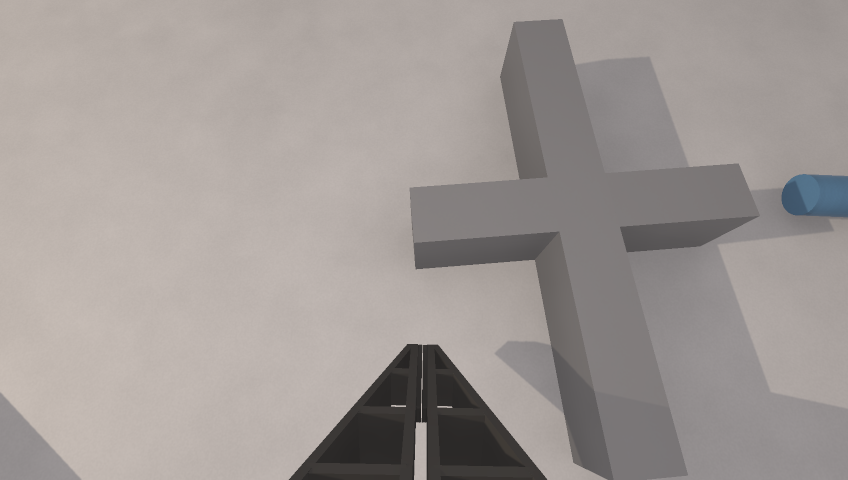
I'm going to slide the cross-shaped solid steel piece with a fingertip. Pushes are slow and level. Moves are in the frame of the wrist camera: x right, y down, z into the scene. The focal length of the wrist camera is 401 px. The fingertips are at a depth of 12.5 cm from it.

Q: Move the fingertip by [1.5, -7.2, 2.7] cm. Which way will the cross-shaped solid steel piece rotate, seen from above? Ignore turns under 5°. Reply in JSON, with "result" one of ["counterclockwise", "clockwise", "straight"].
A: {"result": "clockwise"}

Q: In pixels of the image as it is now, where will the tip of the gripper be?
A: [462, 141]

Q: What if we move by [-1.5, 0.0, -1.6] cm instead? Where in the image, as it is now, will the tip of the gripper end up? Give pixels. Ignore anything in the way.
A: [368, 367]
